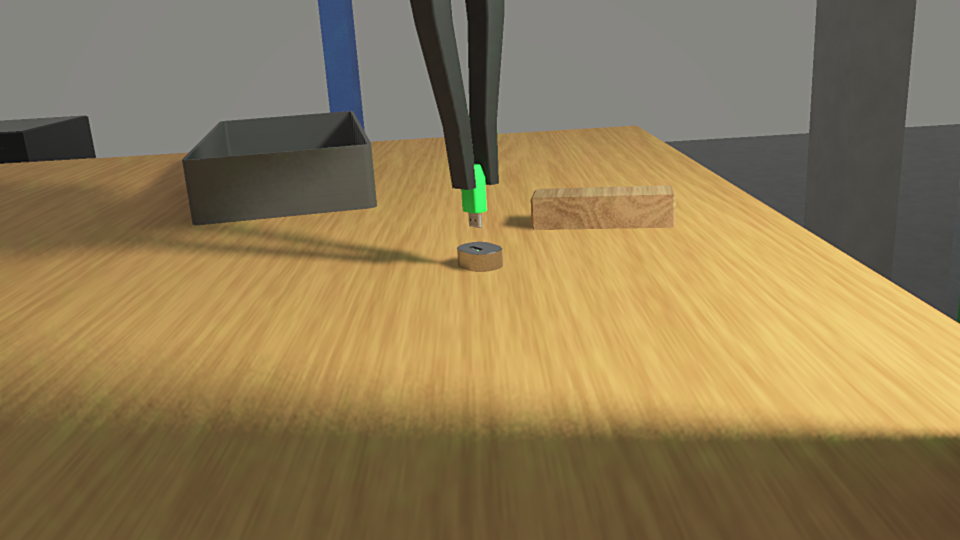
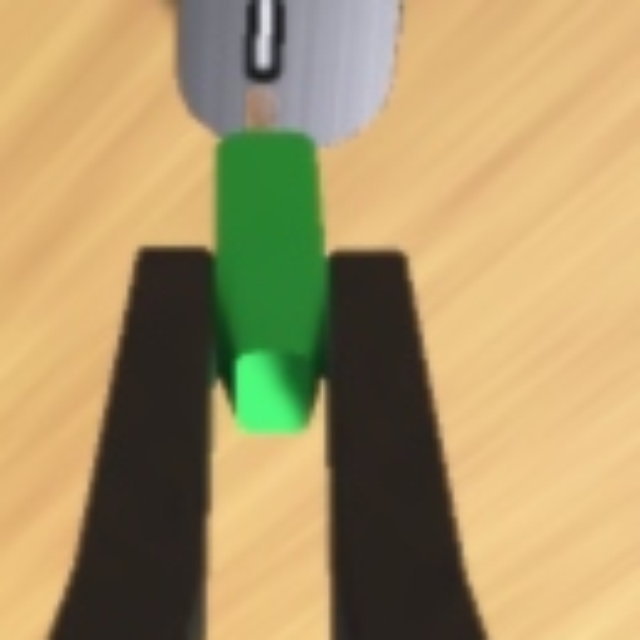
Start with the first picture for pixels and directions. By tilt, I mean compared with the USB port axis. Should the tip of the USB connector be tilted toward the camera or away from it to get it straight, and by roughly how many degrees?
Away from the camera, 3°
